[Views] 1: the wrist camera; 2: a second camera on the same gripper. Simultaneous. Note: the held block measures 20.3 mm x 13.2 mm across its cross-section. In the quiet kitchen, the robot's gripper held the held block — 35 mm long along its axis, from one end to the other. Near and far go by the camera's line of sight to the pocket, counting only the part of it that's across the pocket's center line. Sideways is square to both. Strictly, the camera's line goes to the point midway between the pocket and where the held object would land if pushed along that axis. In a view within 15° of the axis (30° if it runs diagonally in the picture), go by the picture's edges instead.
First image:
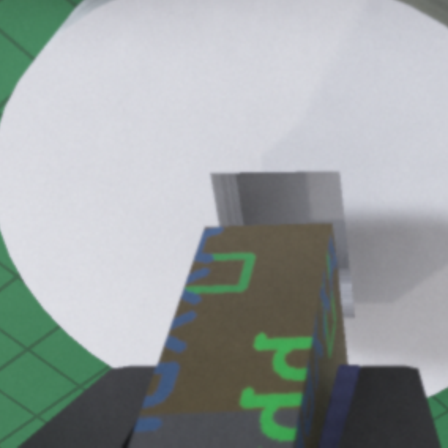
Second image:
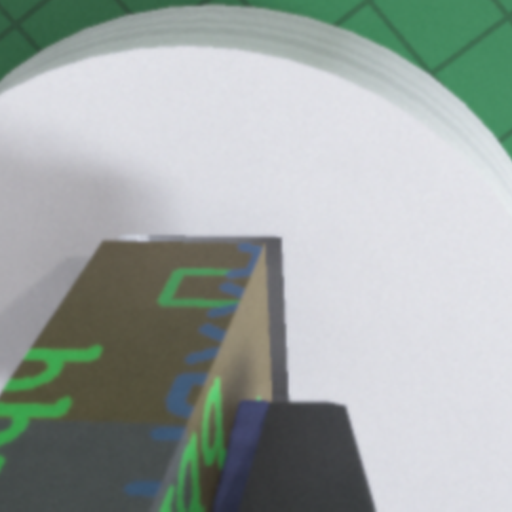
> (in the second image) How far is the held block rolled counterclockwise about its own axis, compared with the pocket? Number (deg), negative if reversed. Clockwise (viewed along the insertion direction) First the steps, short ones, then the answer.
Across its tip, its midline runs from (111, 350) to (270, 355)
Matched to the pocket, that would run from (111, 350) to (270, 355)
So it's rolled about 0°
Answer: 0
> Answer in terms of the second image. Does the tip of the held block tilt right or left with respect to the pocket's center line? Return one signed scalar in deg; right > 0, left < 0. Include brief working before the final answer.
Tip at (190, 353)
10 mm back along its center line: (157, 426)
If it were straight, that would be at (160, 427)
The difference has a component of 3.5 px left
At about 13.29 px/mm, that's 3.5 / 13.29 = 0.3 mm
Its rear end leans asin(0.3 / 10) = 2° that way, so its tip points right
Answer: 2
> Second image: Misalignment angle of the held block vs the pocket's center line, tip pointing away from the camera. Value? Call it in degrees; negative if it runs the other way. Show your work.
Tip at (190, 353)
10 mm back along its center line: (157, 426)
If it were straight, that would be at (160, 427)
The difference has a component of 0.1 px toward the camera
At about 11.4 px/mm, that's 0.1 / 11.4 = 0.0 mm
Its rear end leans asin(0.0 / 10) = 0° that way
Answer: 0
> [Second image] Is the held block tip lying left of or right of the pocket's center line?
left
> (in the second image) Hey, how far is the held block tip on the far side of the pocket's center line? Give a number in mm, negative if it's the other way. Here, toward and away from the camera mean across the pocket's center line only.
-2.3
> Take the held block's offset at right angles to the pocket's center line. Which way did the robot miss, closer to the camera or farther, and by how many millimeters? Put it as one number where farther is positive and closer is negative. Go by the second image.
-2.3 mm
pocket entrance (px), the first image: (285, 248)
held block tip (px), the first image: (279, 297)
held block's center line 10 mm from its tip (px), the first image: (263, 368)
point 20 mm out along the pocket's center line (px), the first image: (247, 387)
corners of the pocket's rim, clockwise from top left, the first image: (209, 172), (339, 170), (354, 317), (235, 319)
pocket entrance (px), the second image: (207, 345)
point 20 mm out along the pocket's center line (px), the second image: (146, 498)
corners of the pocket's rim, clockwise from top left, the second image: (118, 234), (282, 236), (291, 451), (135, 449)
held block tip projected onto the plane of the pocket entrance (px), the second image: (204, 319)
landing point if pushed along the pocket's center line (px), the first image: (288, 265)
